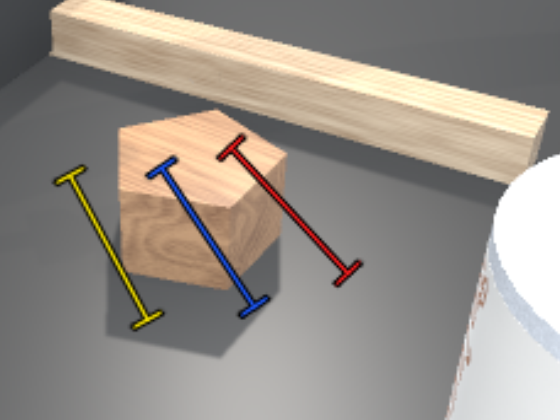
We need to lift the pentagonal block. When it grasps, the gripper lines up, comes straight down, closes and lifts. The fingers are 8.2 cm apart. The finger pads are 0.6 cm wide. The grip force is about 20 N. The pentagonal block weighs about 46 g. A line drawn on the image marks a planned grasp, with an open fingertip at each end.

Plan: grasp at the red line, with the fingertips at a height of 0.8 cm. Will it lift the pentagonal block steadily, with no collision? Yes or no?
No
